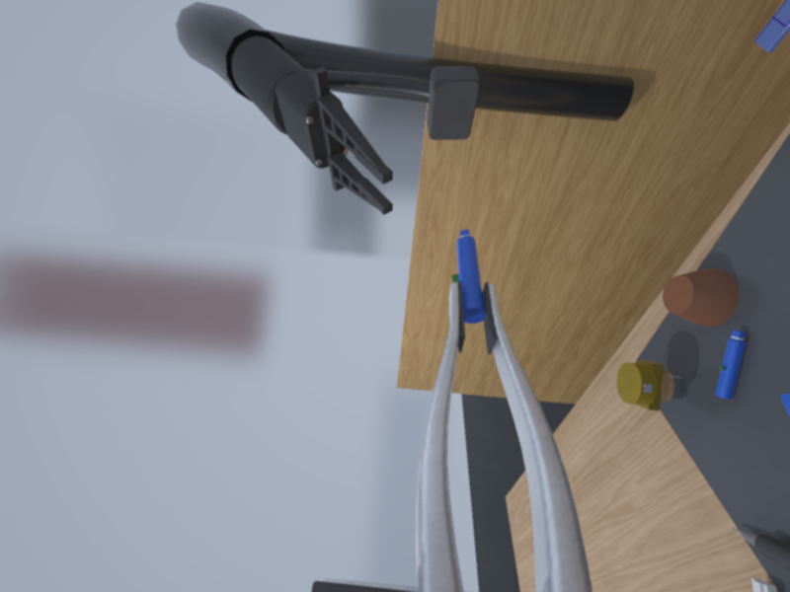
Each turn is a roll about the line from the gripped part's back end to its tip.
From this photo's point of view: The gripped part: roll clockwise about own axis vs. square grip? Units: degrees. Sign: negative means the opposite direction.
-19
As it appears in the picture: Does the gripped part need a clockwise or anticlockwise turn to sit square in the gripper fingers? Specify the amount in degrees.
clockwise, 19°
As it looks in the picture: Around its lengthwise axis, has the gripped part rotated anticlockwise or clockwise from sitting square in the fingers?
anticlockwise
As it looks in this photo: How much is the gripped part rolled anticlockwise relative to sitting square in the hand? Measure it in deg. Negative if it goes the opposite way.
19
